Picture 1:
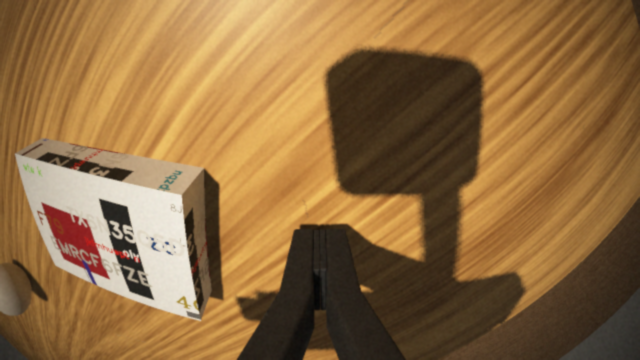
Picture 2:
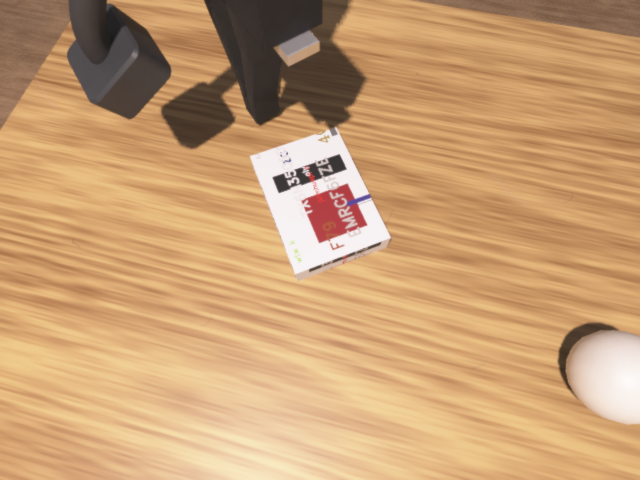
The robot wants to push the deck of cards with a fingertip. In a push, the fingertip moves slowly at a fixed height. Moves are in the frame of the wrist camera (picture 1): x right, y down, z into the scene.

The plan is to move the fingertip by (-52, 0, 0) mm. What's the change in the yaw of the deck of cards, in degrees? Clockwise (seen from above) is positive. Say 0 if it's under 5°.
0

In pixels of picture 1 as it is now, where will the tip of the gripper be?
(179, 244)

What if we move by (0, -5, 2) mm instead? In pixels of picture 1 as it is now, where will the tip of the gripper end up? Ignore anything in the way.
(319, 234)
